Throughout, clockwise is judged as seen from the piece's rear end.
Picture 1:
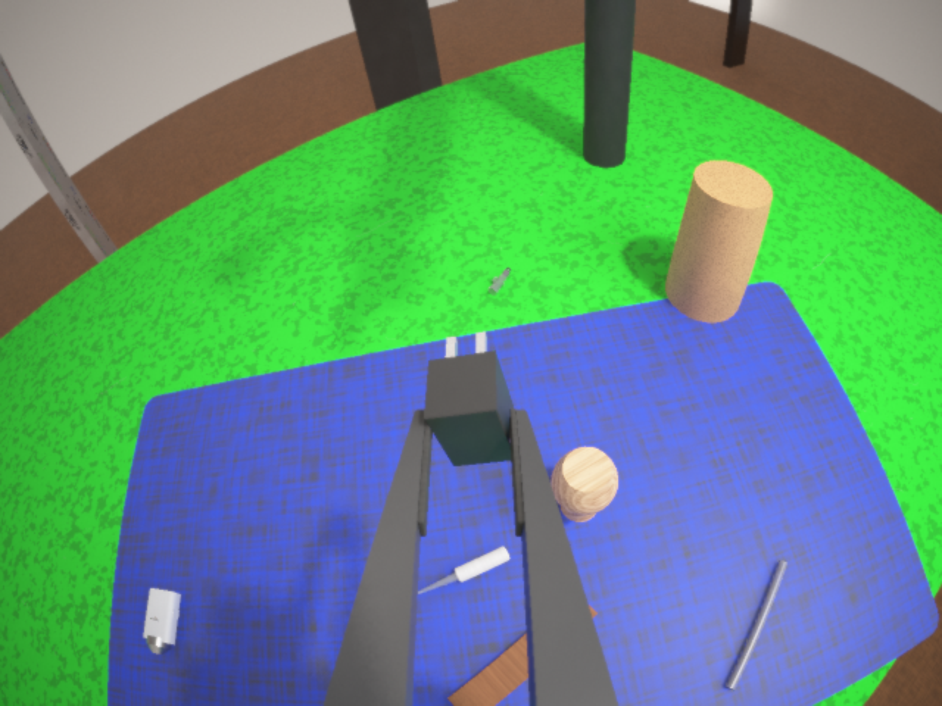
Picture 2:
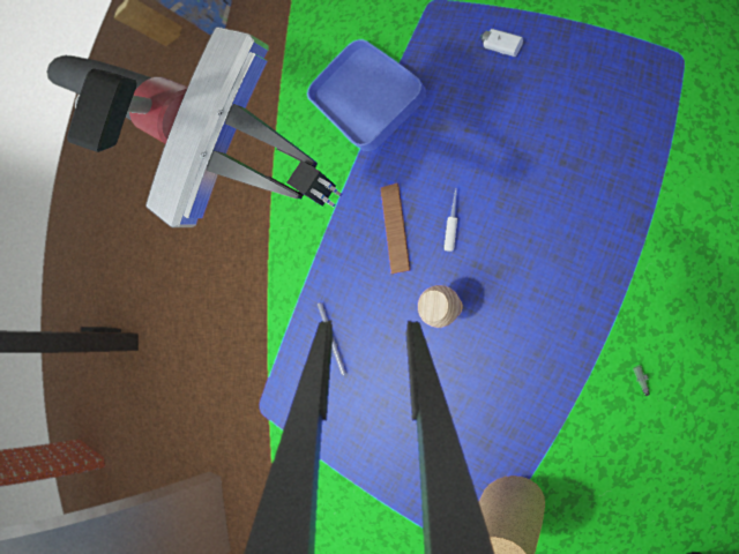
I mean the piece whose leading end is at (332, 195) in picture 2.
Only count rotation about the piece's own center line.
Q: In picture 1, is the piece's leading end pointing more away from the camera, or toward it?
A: away

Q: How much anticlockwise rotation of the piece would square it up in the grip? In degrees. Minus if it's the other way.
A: -14.1
